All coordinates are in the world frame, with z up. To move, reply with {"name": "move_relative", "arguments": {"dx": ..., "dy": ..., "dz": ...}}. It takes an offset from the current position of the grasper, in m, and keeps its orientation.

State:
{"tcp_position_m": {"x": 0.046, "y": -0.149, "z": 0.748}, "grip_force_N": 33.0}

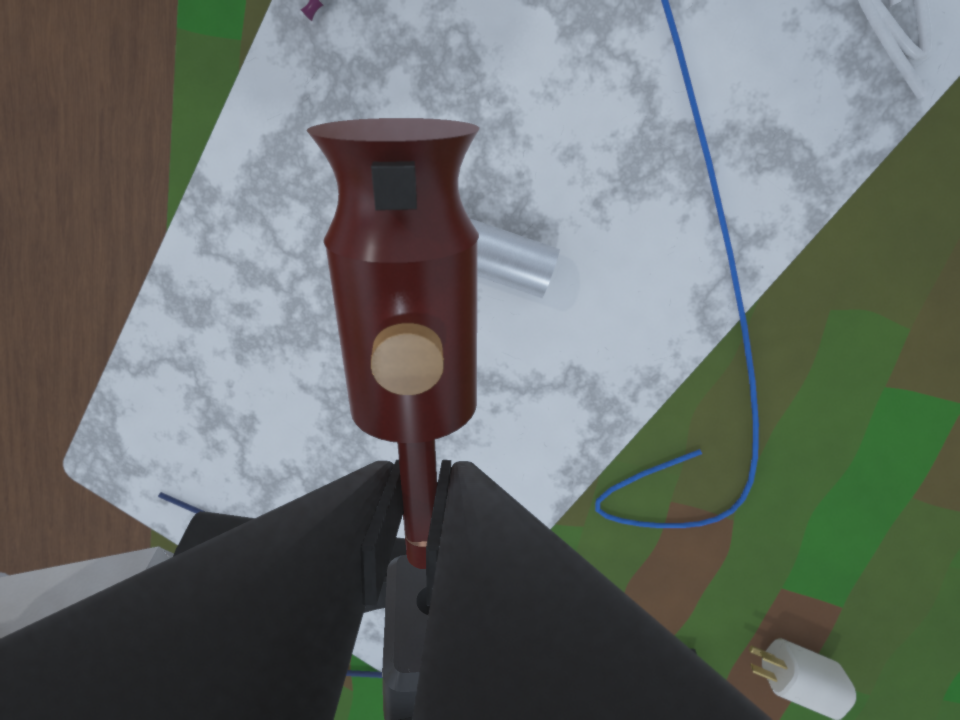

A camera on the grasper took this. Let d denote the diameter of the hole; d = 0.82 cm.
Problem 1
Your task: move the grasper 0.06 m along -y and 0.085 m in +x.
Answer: {"name": "move_relative", "arguments": {"dx": 0.085, "dy": -0.060, "dz": 0.000}}

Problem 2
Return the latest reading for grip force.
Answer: 33.0 N
